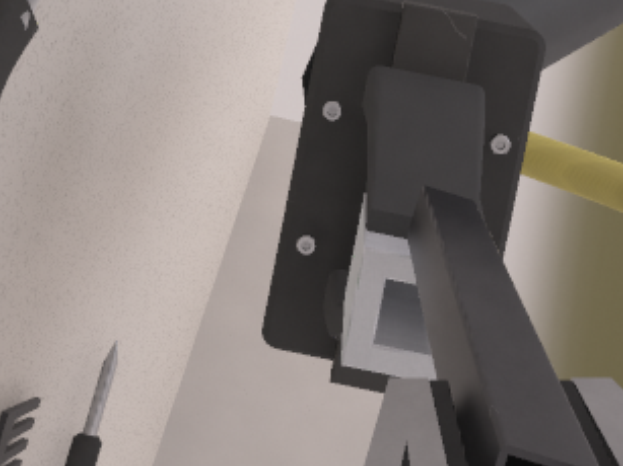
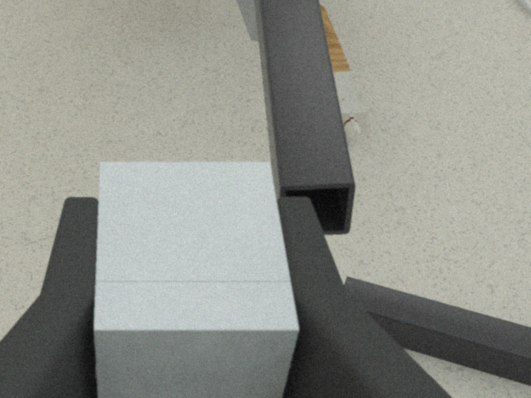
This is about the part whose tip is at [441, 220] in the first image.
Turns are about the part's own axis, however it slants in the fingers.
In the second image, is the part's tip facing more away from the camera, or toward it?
toward
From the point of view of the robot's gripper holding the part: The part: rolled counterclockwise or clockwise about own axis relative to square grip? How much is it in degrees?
17° clockwise
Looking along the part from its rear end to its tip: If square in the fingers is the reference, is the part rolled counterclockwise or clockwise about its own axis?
clockwise
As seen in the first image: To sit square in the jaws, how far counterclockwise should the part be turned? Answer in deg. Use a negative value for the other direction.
17
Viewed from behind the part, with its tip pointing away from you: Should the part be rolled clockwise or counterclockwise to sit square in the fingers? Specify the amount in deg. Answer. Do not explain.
17° counterclockwise
